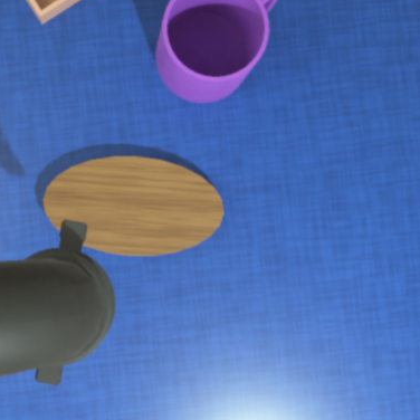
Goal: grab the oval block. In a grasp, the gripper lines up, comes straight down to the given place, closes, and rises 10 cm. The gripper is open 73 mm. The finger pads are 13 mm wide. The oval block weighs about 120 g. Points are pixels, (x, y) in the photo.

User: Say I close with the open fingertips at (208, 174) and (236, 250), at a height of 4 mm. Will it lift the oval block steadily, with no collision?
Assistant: No.
